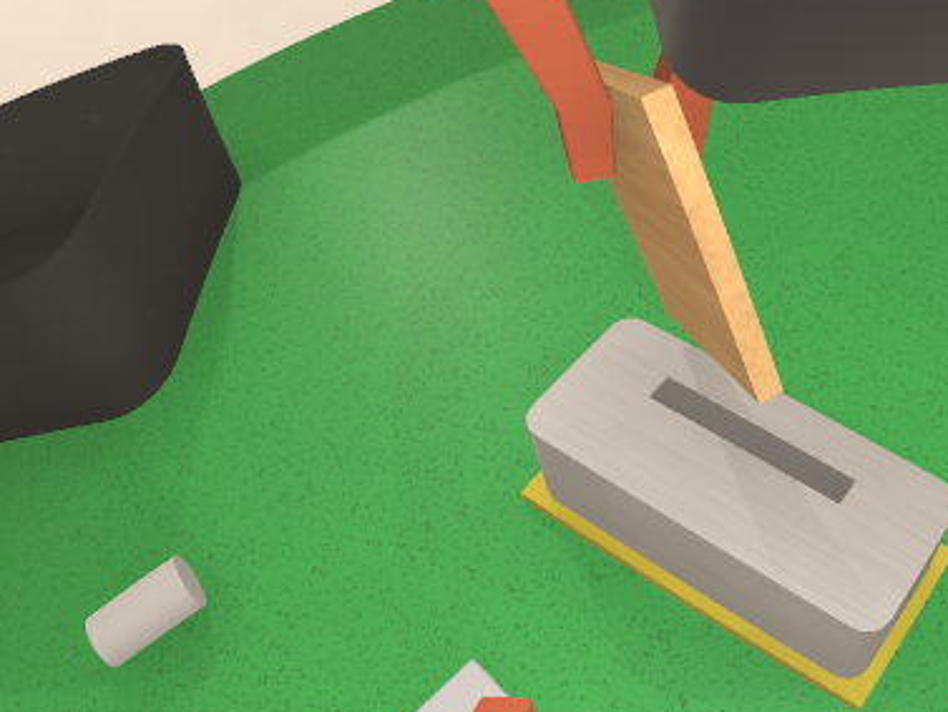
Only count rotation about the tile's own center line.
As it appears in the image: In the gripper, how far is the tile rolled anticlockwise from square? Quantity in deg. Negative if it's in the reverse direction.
7
